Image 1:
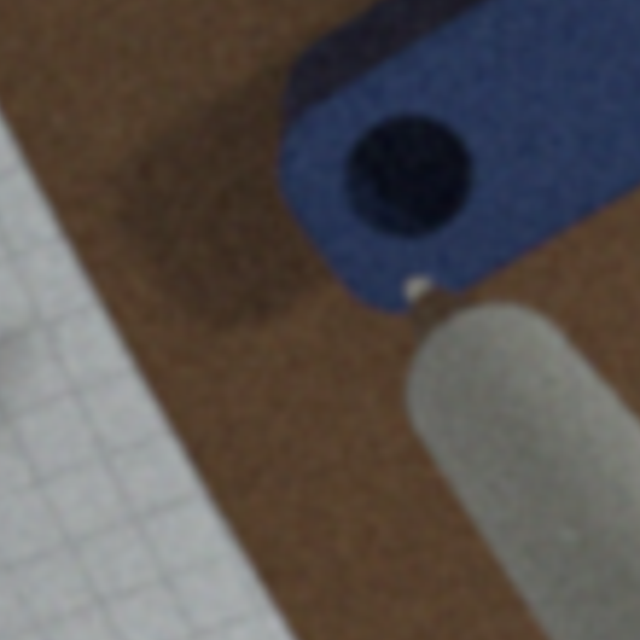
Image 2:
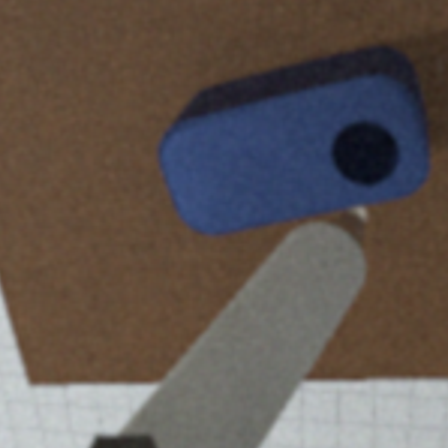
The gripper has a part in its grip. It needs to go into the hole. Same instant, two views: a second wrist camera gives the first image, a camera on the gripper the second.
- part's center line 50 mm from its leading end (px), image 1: (541, 452)
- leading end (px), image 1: (415, 285)
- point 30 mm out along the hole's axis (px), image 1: (418, 252)
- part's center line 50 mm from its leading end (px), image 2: (295, 300)
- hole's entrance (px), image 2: (365, 153)
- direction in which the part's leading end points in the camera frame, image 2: [0.47, -0.52, 0.72]
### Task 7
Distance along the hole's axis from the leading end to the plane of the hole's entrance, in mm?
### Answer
Hard to tell at this size: about 36 to 63 mm. A closer look would help.
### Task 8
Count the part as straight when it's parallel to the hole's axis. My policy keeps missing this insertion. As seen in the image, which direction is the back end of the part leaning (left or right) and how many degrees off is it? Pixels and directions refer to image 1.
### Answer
Right, 12 degrees
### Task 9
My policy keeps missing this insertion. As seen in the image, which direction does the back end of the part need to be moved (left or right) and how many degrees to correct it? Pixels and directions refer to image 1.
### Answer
Left, 12 degrees
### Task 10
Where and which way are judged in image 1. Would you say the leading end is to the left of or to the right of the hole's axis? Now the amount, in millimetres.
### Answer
left, 1 mm
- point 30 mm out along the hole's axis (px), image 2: (359, 193)
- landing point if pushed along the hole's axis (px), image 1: (401, 178)
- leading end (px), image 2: (361, 210)
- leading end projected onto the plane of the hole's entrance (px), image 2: (368, 154)
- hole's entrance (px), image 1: (408, 177)
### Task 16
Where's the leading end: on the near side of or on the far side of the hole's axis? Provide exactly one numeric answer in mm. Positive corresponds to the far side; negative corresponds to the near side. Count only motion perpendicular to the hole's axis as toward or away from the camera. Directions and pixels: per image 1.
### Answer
0
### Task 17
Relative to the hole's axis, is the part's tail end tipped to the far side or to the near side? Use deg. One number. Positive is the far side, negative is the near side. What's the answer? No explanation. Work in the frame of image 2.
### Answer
0
